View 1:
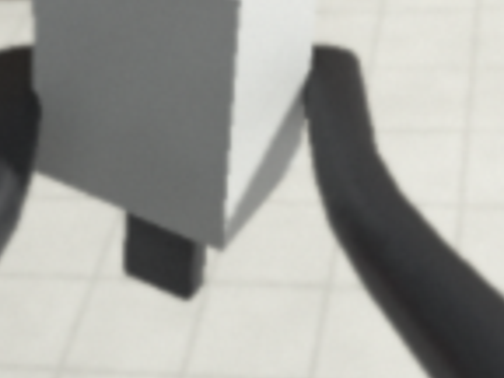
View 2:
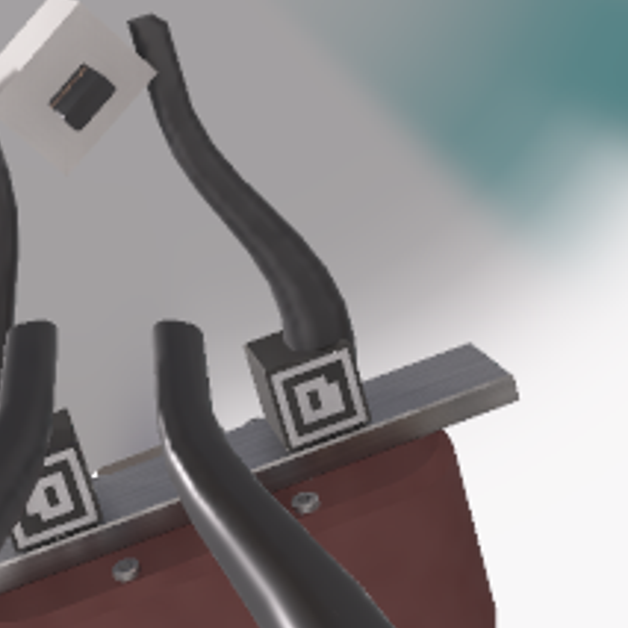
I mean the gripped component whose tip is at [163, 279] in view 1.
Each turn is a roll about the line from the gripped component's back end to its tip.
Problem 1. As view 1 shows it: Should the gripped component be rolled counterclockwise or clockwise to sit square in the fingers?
Counterclockwise
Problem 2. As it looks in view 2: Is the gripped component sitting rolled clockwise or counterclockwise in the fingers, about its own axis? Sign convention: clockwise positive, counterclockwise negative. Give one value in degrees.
-31
